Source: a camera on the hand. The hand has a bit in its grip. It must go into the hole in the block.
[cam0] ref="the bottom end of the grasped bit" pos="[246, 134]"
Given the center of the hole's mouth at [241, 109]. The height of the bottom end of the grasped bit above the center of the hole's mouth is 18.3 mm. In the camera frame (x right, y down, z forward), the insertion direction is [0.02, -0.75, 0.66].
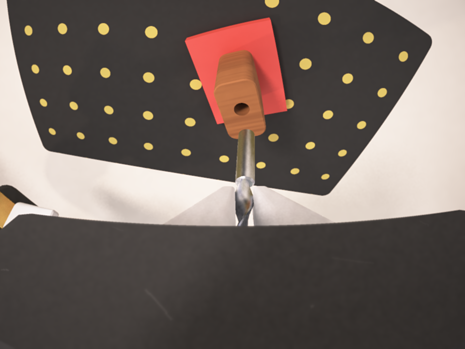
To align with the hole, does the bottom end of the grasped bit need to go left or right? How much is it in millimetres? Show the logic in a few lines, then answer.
Leading end at [246, 134], hole at [241, 109]
Gap along the axis ≈ 18.3 mm
Pushed straight in, it lands at [245, 113]
Its miss has a component of 3.9 px right
Scale that way ≈ 1.8 px/mm
Offset = 3.9 / 1.8 = 2.2 mm
=> left, 2.2 mm
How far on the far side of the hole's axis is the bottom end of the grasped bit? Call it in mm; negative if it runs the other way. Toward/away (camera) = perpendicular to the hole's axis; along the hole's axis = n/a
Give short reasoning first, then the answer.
Leading end at [246, 134], hole at [241, 109]
Gap along the axis ≈ 18.3 mm
Pushed straight in, it lands at [245, 113]
Its miss has a component of 4.0 px to the far side
Scale that way ≈ 1.47 px/mm
Offset = 4.0 / 1.47 = 2.7 mm
=> 2.7
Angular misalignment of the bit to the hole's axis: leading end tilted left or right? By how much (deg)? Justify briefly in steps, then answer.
Leading end at [246, 134]
30 mm back along its center line: [244, 181]
If it were straight, that would be at [248, 180]
The difference has a component of 3.1 px left
At about 2.38 px/mm, that's 3.1 / 2.38 = 1.3 mm
Its back end leans asin(1.3 / 30) = 2° that way, so its leading end points right
=> right, 2°
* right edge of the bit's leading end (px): [253, 134]
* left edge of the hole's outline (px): [233, 109]
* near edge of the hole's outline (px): [241, 102]
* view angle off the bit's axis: 41°
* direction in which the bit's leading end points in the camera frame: [0.06, -0.76, 0.64]
